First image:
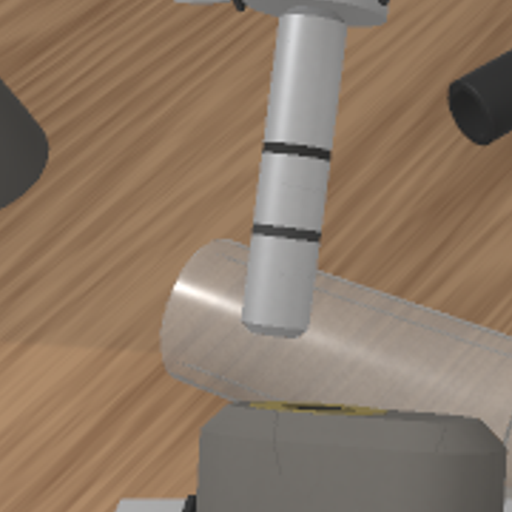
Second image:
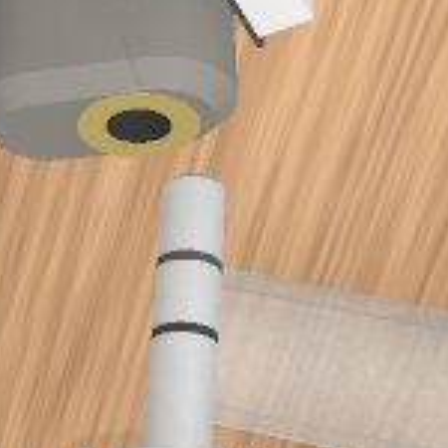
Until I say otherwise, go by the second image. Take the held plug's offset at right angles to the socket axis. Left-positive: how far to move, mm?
6 mm

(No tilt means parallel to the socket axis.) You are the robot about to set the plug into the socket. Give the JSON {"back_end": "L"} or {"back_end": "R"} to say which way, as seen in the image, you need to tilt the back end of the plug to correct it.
{"back_end": "R"}

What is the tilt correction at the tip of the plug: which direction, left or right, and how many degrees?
Left, 5°

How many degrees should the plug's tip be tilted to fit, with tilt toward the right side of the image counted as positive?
-5°

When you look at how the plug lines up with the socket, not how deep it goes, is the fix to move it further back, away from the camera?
No

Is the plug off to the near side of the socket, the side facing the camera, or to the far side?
far

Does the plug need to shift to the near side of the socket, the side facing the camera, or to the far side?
near
